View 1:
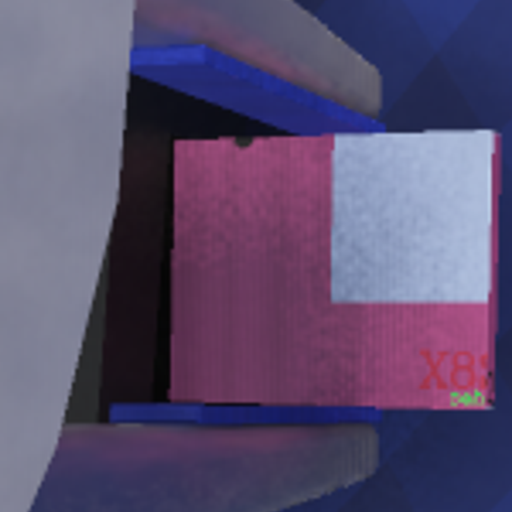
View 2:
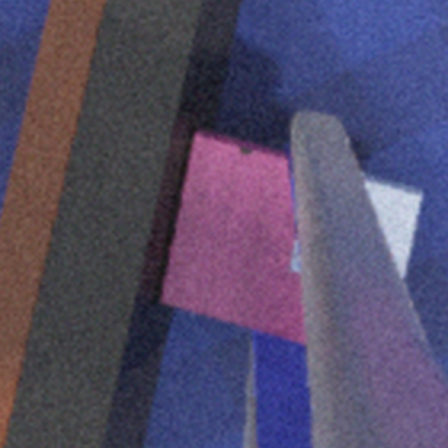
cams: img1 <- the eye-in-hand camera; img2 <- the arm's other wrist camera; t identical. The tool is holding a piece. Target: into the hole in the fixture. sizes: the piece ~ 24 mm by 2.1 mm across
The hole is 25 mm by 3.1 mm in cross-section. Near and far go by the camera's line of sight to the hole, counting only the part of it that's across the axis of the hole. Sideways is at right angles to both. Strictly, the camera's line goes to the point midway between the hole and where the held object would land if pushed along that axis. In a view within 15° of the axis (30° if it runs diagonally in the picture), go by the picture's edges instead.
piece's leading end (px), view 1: (177, 271)
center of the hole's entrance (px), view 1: (173, 270)
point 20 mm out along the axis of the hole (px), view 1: (323, 262)
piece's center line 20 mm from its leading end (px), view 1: (369, 271)
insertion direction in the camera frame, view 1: [-0.75, -0.02, 0.66]
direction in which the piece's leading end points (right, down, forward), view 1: [-0.91, -0.04, 0.41]
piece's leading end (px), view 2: (178, 214)
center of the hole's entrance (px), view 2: (175, 212)
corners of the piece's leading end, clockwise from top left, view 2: (197, 128), (163, 293), (160, 301), (194, 134)
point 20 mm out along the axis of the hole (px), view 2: (304, 269)
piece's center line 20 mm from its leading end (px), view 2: (317, 253)
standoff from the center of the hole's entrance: 0.6 mm
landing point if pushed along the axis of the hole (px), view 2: (175, 212)
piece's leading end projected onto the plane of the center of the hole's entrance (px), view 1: (172, 271)
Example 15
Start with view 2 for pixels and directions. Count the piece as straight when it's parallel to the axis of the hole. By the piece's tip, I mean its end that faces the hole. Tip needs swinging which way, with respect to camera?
Away from the camera.
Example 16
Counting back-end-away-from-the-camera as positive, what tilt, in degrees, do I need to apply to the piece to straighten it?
-15.9 degrees
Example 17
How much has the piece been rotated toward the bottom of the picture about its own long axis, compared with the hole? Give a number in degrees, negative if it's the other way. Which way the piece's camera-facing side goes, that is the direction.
4.6
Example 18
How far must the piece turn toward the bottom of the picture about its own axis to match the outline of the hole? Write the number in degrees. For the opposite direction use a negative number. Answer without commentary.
-4.6
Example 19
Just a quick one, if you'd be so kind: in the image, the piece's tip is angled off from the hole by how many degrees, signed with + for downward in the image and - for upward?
+7.5°
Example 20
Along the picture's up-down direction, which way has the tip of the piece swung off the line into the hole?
Downward
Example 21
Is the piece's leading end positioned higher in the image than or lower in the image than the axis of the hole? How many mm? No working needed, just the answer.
0.1 mm lower
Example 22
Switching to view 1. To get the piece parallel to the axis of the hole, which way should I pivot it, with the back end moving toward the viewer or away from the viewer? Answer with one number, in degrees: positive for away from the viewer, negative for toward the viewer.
-17.4
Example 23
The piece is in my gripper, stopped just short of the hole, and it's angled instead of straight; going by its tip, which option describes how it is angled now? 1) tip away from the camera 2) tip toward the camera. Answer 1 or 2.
2
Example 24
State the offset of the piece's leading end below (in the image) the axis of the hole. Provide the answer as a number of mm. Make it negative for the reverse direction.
0.1
